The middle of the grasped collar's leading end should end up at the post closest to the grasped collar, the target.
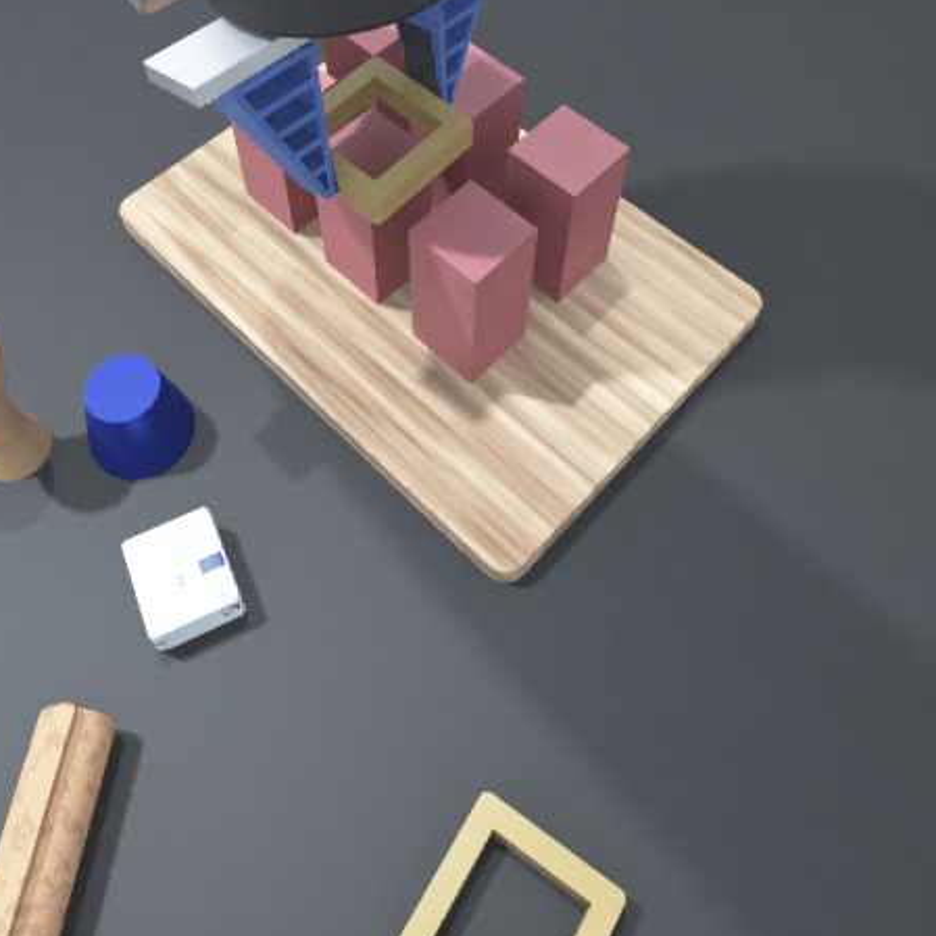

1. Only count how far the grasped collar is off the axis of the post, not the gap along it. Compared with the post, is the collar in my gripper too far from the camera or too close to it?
It's too close to the camera.
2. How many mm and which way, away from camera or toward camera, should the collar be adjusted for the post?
6.4 mm away from the camera.
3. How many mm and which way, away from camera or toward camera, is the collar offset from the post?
6.4 mm toward the camera.
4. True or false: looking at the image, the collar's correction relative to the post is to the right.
False
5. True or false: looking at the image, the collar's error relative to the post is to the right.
True
